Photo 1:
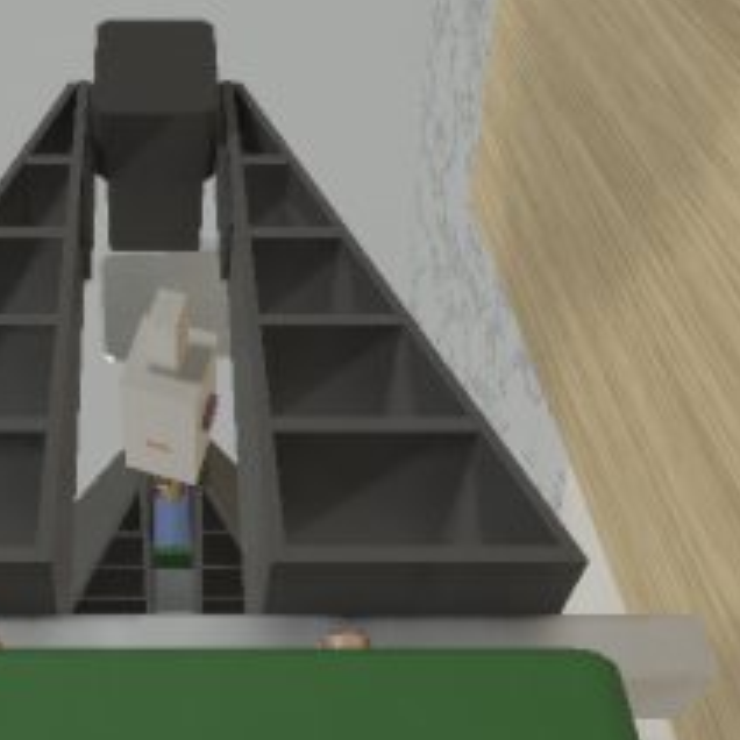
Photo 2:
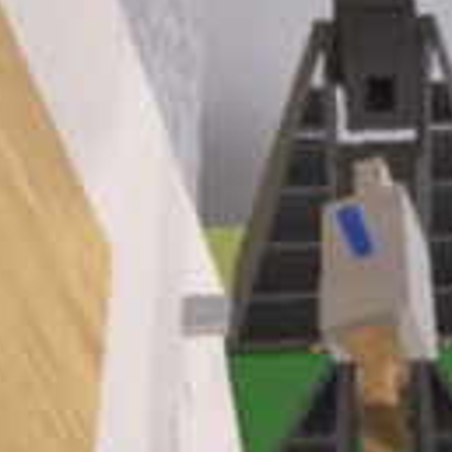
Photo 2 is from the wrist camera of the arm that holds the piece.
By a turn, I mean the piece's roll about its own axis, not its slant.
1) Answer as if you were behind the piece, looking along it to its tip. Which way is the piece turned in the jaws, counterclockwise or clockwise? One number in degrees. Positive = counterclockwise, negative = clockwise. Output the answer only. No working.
17.7

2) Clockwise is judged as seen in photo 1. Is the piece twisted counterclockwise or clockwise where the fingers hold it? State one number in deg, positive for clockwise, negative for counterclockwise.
17.7
